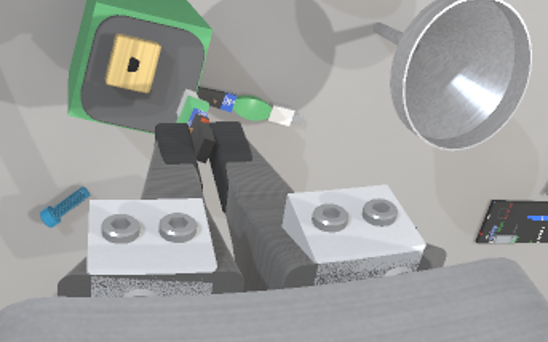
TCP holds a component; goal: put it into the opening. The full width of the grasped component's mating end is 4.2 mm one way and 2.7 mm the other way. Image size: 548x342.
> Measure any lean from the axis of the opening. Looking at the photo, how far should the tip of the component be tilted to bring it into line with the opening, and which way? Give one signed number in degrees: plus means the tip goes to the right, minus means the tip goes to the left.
-6°
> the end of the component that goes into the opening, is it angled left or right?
right
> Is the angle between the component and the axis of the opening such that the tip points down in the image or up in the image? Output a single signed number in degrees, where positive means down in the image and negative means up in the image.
2
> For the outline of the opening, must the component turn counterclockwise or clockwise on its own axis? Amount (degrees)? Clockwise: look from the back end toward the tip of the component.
Unclear from this view: probably between 17° clockwise and 11° counterclockwise. I'd look again from closer, or from another side.
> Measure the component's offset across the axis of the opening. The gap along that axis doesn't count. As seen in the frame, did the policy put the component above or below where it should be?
Below
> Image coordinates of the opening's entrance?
(133, 65)
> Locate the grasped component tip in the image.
(185, 98)
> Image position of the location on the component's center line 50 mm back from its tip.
(201, 140)
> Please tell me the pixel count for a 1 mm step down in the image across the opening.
3.2
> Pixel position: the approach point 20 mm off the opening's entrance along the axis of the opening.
(141, 77)
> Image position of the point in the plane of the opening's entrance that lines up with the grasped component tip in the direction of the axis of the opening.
(181, 94)
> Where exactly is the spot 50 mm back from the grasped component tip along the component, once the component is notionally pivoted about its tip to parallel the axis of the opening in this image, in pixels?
(224, 147)
